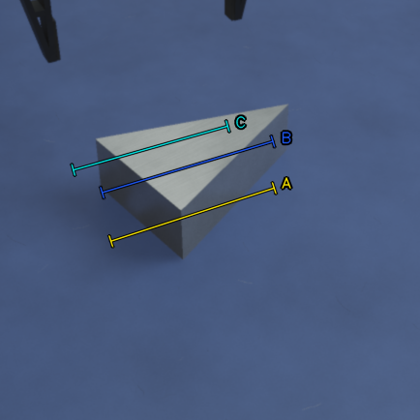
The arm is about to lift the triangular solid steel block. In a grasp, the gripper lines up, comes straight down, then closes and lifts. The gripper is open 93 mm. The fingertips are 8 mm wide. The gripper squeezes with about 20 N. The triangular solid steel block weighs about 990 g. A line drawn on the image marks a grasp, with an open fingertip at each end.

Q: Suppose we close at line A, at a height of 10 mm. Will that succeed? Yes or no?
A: No
